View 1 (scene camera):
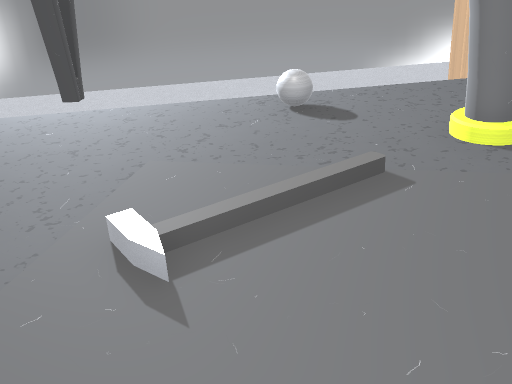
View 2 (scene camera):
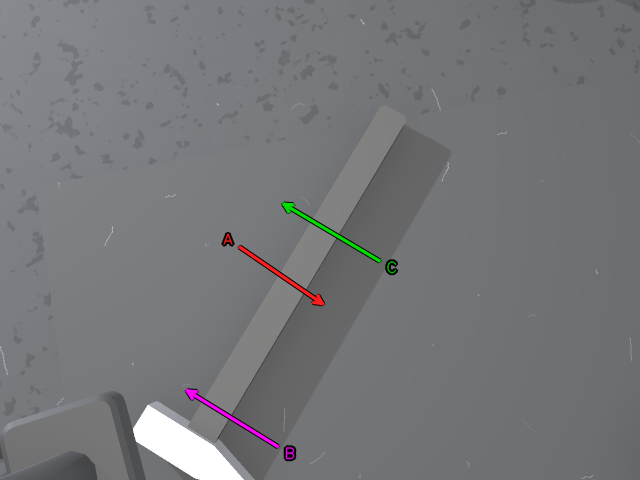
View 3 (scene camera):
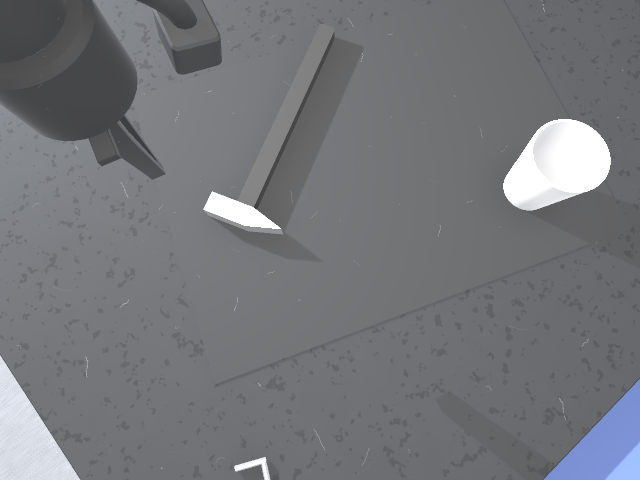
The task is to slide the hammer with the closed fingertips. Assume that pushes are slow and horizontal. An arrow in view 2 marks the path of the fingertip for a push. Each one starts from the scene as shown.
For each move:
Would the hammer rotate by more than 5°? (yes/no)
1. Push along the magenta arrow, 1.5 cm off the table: yes
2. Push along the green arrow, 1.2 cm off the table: yes
